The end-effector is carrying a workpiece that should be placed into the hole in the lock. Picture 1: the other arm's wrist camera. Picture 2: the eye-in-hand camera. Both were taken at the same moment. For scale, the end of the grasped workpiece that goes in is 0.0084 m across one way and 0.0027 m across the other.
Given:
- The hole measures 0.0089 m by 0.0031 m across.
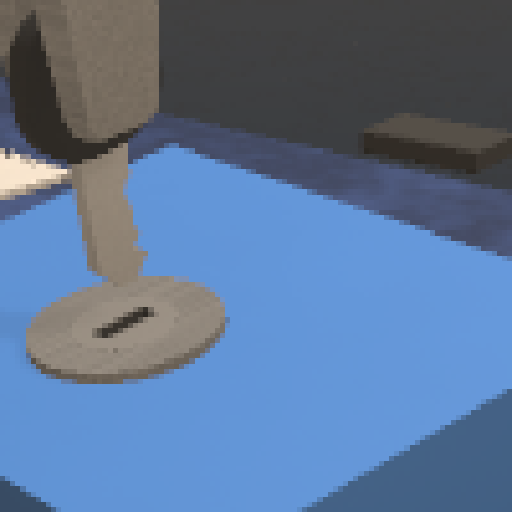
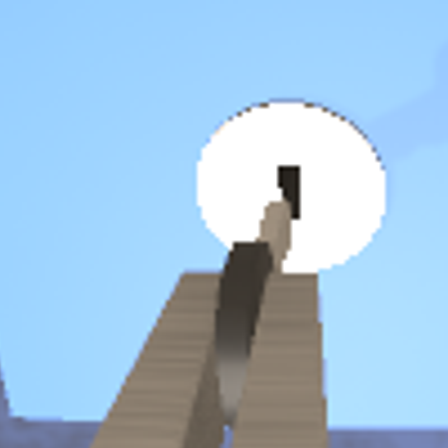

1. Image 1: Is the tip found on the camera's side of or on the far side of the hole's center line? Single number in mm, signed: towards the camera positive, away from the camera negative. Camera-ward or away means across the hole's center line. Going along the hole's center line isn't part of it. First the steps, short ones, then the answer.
Image 1: tip at (124, 280), hole at (124, 323)
Image 2: tip at (281, 217), hole at (290, 191)
Let g be the gap along the axis, d the offset away from image 1's camera, and s the offset to the right in image 1
s ≈ 1.0 mm
In image 1 it looks 5.5 mm out along the axis: 0.89 g + 0.45 d = 5.5
In image 2 it looks -0.4 mm across the axis (right is positive): 0.94 d - 0.33 s = -0.4
Solving: g = 6.2 mm, d = -0.1 mm
Final answer: 0.1
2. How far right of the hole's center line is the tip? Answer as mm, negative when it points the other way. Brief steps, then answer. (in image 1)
Tip at (124, 280), hole at (124, 323)
Gap along the axis ≈ 6.1 mm
Pushed straight in, it lands at (131, 322)
Its miss has a component of 7.3 px right
Scale that way ≈ 7.61 px/mm
Offset = 7.3 / 7.61 = 1.0 mm
Final answer: 1.0
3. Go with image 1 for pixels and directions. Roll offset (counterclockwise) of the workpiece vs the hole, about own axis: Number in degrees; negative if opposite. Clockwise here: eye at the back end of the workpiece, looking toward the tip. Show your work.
Across its tip, its midline runs from (116, 284) to (131, 276)
Matched to the hole, that would run from (116, 284) to (131, 276)
So it's rolled about 0°
Final answer: 0
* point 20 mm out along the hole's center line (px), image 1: (99, 185)
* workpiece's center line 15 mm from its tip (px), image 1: (104, 177)
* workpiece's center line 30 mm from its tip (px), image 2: (248, 337)
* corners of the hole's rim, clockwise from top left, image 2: (277, 163), (299, 163), (303, 218), (281, 218)
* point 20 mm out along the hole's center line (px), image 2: (274, 265)
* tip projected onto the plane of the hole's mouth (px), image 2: (286, 196)
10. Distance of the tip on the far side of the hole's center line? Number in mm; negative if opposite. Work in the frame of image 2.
0.9
